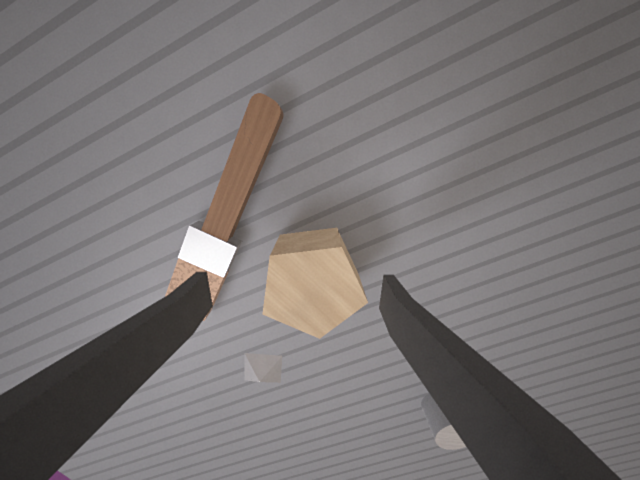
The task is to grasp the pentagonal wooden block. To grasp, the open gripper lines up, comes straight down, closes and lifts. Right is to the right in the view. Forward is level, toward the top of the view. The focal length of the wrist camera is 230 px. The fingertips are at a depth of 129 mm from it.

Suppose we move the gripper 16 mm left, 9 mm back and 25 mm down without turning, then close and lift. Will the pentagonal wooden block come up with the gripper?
No
